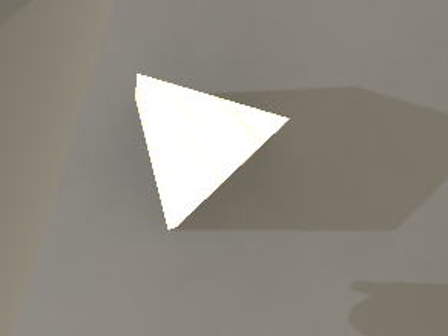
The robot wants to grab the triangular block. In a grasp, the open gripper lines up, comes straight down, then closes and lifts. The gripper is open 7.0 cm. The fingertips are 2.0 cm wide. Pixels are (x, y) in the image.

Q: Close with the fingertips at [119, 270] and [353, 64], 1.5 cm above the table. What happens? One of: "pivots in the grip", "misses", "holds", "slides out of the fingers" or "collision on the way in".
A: holds
